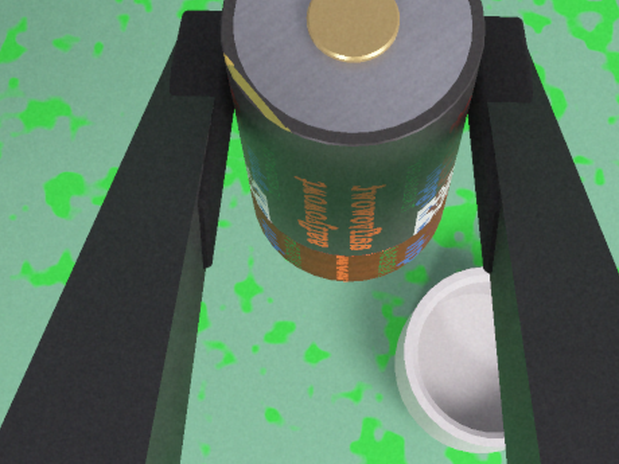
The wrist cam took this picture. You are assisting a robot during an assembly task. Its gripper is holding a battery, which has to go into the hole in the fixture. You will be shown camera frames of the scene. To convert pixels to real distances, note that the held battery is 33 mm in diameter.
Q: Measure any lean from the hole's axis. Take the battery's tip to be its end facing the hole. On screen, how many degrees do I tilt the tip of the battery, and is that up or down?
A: 3°, up
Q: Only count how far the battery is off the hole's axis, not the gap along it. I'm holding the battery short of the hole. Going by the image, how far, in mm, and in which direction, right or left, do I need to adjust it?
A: 40.6 mm, right
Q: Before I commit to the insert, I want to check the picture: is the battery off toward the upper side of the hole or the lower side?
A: It's off toward the upper side in the picture.
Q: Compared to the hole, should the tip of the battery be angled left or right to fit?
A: Left.
